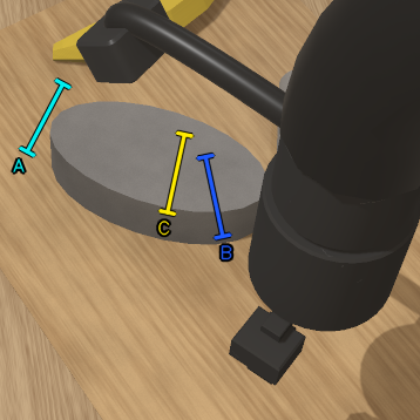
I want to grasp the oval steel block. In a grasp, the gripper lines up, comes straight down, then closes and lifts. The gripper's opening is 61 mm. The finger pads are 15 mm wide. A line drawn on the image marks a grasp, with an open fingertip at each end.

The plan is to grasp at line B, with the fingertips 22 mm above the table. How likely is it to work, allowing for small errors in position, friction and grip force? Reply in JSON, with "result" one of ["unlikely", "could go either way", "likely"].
{"result": "unlikely"}
